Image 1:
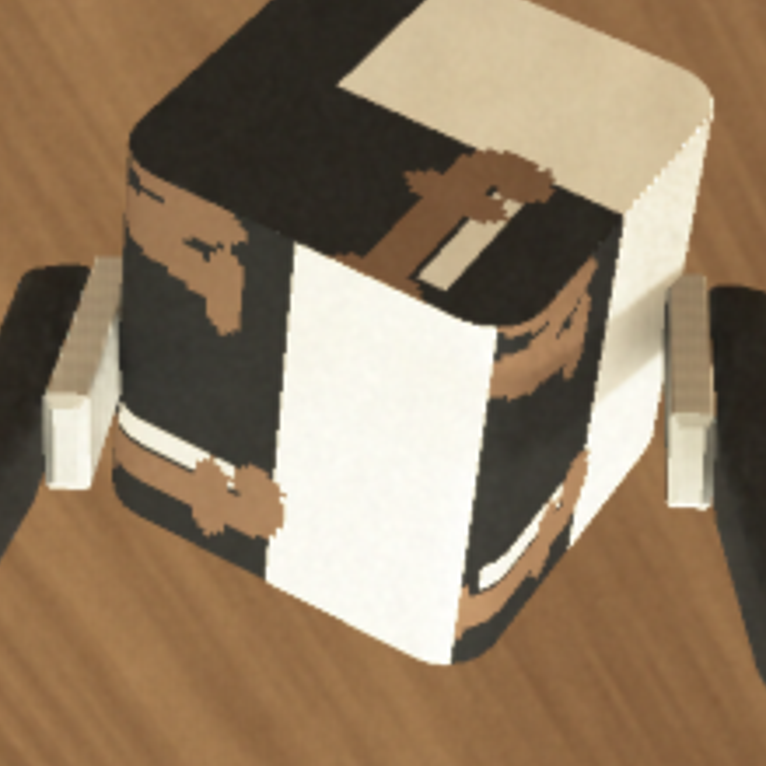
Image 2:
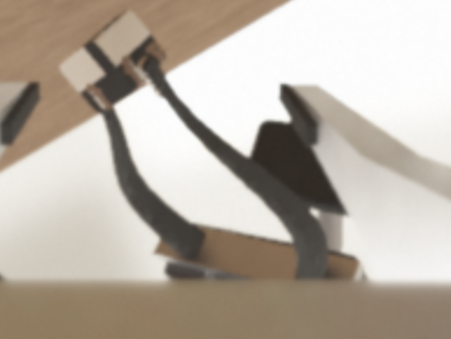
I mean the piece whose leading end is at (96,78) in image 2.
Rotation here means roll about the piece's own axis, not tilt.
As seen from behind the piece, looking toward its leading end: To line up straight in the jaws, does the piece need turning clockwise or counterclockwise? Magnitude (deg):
27° counterclockwise
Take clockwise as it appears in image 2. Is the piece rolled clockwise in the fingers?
No
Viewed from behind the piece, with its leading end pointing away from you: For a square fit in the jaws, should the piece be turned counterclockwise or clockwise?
Counterclockwise
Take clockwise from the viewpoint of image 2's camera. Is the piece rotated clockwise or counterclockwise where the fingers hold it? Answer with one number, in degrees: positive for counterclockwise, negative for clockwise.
+27
